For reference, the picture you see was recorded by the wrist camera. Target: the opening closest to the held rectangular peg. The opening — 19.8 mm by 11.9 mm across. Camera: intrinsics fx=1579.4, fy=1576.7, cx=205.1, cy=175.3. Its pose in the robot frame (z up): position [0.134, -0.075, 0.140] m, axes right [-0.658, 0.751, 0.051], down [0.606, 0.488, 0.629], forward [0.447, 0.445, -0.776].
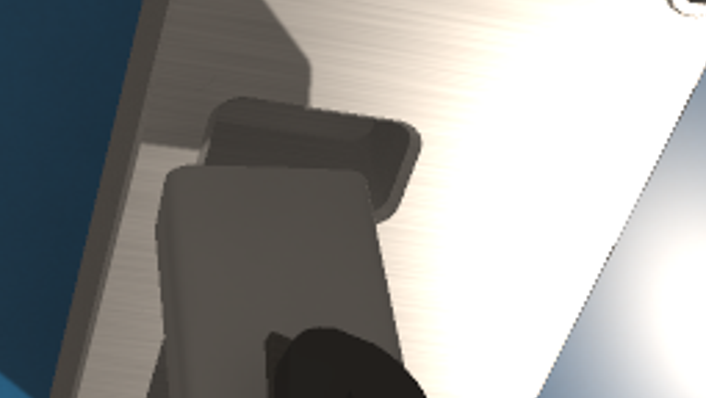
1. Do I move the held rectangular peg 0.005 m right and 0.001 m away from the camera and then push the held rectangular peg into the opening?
Not yet. Swing the held rectangular peg's tail end 11 deg toward the camera, pivoting on its leading end. Roll it 5 deg clockwise, as seen from its tail end. Then make that move, and push it straight in.

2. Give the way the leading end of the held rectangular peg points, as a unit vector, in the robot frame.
[-0.11, -0.15, -0.98]

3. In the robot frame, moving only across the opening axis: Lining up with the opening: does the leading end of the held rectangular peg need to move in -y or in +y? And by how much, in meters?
+y, 0.004 m

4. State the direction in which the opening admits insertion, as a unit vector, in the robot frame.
[0.00, 0.00, -1.00]

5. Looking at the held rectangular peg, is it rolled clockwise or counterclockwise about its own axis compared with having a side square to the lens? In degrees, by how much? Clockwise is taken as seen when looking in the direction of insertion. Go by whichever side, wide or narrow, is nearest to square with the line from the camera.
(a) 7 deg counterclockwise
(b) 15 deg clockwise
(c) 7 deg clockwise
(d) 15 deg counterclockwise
b

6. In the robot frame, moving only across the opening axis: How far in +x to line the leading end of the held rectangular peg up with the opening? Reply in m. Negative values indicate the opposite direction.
-0.003

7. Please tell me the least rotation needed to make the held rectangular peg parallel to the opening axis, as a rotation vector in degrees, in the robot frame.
[8, -6, 0]

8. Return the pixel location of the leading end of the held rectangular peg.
x=259, y=206

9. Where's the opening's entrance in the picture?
x=306, y=163

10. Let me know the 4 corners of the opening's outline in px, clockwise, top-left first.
x=223, y=102, x=418, y=131, x=383, y=221, x=196, y=195

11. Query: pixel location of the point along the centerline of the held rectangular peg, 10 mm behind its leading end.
x=271, y=290

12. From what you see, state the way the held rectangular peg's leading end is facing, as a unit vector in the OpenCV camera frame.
[-0.09, -0.76, 0.65]

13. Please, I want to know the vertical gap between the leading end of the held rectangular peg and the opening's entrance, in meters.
0.007 m

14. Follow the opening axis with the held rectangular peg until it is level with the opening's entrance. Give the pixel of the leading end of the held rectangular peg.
x=254, y=160

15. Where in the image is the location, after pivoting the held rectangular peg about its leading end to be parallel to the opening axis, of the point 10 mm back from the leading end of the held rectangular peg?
x=268, y=277
